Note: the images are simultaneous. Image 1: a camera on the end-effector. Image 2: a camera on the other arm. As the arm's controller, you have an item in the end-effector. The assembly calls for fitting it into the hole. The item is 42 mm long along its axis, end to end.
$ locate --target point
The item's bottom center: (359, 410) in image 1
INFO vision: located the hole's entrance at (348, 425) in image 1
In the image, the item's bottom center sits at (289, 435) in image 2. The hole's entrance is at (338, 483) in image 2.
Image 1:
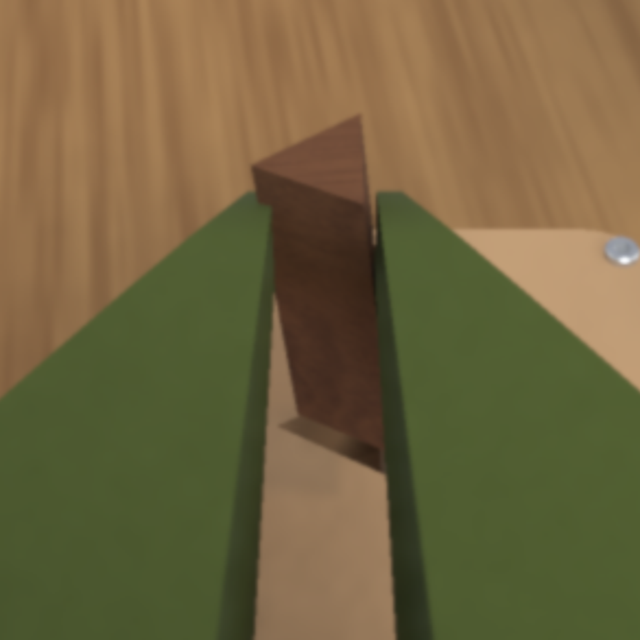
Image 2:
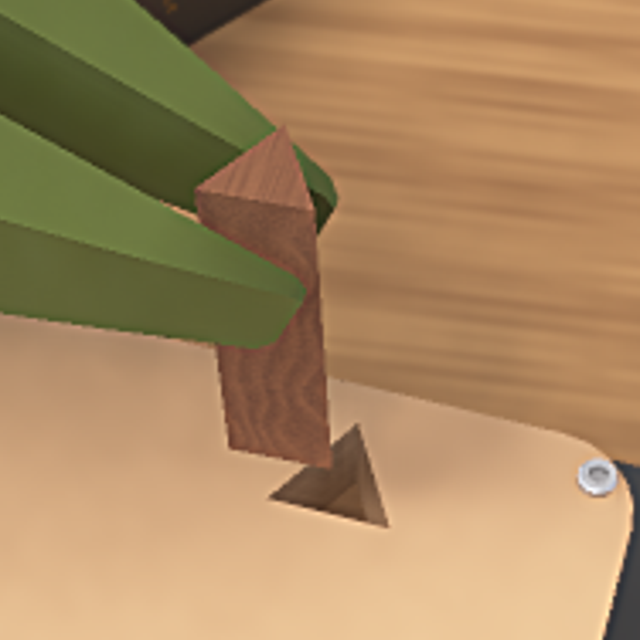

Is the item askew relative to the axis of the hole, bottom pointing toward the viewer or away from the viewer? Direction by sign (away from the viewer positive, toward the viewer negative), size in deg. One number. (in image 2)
-6.5
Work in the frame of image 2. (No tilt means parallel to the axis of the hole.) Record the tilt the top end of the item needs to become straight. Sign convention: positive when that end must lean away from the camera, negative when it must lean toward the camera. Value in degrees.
-6.5°
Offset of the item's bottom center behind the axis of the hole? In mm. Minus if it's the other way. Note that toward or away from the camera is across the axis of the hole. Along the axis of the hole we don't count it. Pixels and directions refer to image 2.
1
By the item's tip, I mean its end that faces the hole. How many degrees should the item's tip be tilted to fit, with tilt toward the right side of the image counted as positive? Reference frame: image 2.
-2.8°
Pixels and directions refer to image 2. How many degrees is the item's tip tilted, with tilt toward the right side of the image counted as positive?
2.8°
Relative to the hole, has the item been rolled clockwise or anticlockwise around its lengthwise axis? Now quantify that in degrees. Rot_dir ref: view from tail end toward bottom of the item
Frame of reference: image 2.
0.0 deg
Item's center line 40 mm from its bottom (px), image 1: (326, 173)
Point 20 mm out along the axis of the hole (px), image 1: (350, 314)
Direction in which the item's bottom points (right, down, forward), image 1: [0.08, 0.70, 0.71]
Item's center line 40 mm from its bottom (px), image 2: (266, 187)
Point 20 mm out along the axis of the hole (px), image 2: (340, 391)
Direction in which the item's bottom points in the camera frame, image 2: [0.04, 0.49, 0.87]
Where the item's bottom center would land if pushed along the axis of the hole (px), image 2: (290, 479)
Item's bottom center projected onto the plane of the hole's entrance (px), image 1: (357, 462)
